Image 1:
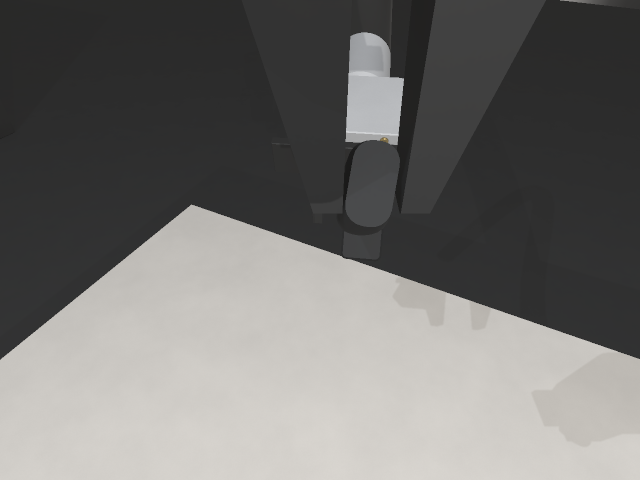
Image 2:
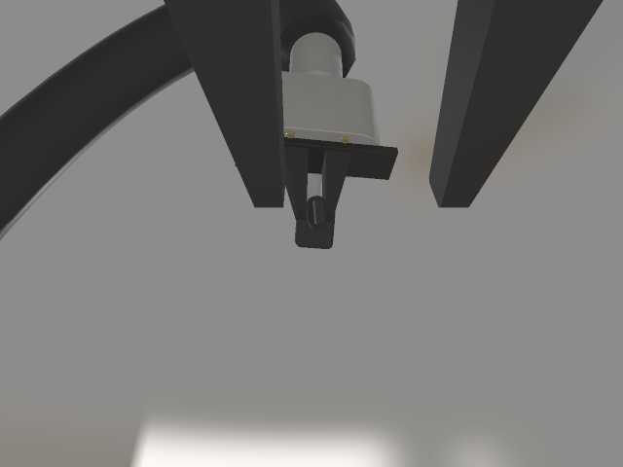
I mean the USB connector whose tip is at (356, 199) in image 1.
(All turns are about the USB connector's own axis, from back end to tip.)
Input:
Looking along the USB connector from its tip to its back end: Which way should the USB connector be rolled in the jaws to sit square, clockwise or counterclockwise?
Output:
clockwise
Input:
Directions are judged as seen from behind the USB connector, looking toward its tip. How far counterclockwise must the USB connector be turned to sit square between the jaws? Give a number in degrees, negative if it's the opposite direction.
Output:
+9.9
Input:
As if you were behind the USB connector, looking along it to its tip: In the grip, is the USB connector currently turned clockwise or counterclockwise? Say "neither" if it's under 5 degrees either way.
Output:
clockwise
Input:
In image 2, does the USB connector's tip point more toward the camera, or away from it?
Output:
toward
